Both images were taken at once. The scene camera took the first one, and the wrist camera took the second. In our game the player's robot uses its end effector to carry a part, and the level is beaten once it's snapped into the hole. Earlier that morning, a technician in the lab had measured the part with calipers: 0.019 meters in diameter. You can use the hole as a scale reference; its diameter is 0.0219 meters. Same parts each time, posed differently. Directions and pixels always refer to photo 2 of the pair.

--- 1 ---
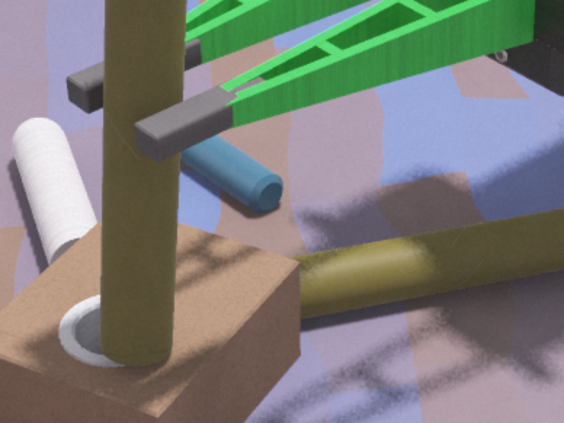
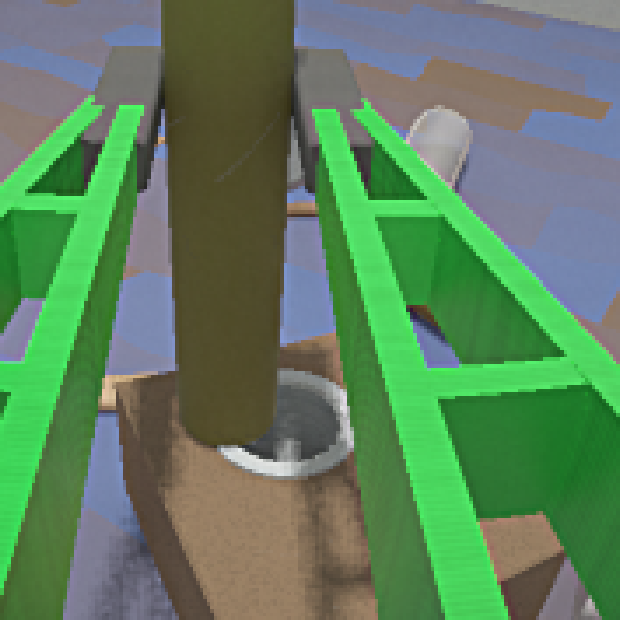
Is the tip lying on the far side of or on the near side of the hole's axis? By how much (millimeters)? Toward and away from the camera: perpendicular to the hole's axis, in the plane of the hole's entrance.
far side, 0.6 mm
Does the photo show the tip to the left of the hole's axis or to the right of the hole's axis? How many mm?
left, 11.1 mm
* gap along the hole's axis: 1.6 mm

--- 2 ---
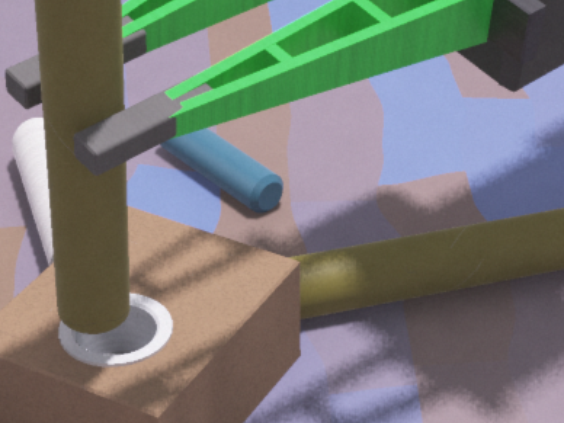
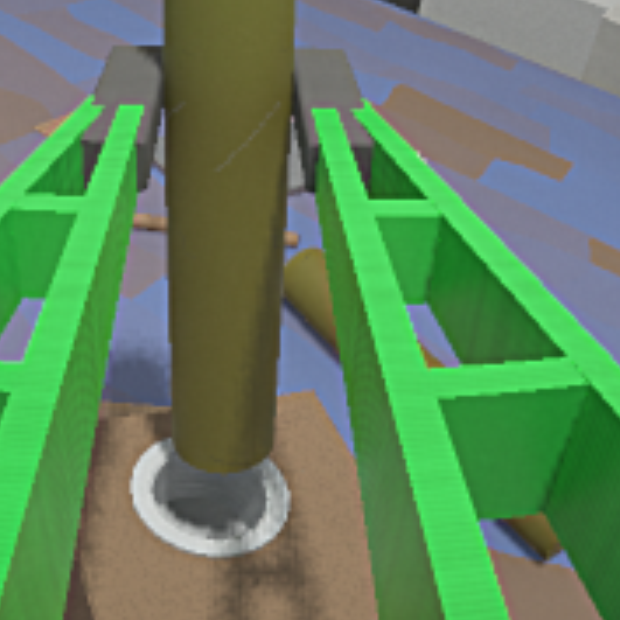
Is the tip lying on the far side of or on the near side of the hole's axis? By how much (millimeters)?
far side, 5.8 mm
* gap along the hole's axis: 9.7 mm

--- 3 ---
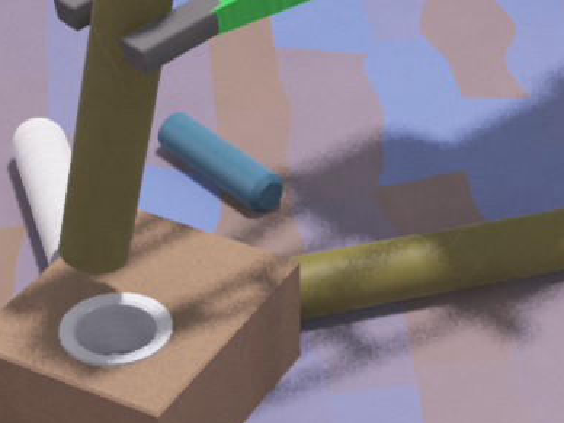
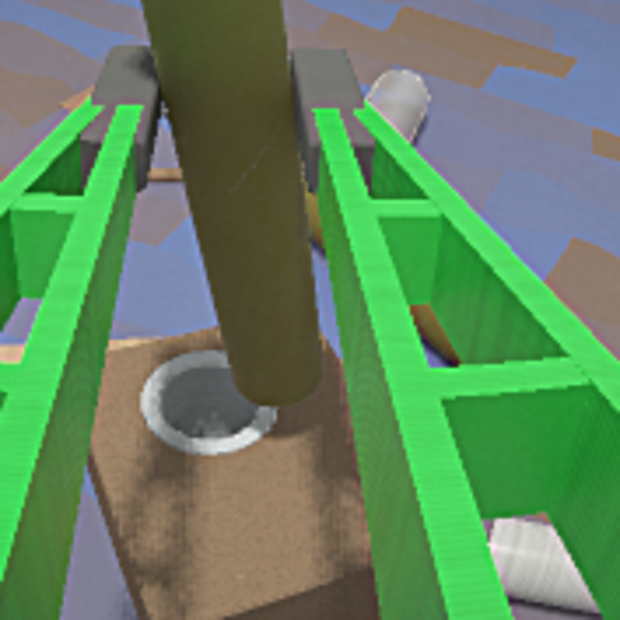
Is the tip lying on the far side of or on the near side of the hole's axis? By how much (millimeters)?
near side, 3.8 mm
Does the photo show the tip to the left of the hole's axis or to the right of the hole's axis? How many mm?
right, 14.2 mm
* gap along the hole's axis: 15.2 mm
